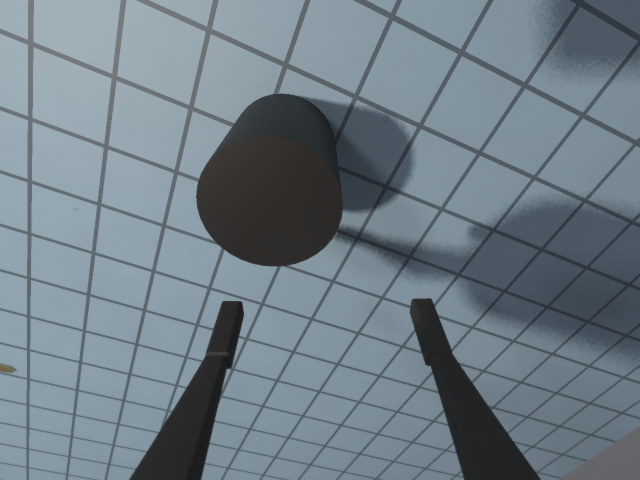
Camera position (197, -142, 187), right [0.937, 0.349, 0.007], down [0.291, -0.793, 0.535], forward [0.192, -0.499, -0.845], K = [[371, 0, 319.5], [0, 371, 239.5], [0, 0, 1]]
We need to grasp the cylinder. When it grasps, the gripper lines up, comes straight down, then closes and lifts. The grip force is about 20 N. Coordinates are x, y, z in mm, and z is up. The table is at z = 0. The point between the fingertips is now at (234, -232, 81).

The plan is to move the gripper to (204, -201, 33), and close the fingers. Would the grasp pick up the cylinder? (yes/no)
yes

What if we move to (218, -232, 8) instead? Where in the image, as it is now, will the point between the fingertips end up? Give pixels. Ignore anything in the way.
(295, 206)

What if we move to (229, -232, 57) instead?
(313, 266)
